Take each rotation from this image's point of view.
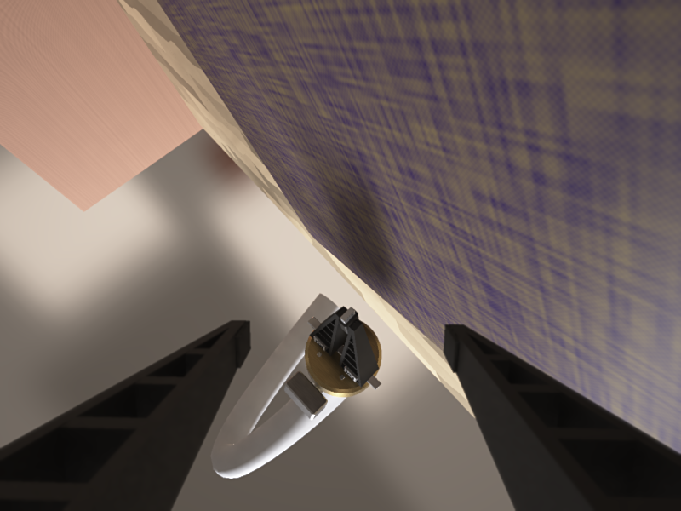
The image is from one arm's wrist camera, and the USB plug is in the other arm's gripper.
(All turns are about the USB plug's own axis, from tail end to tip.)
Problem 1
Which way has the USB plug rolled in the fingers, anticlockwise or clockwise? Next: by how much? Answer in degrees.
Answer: 0 degrees
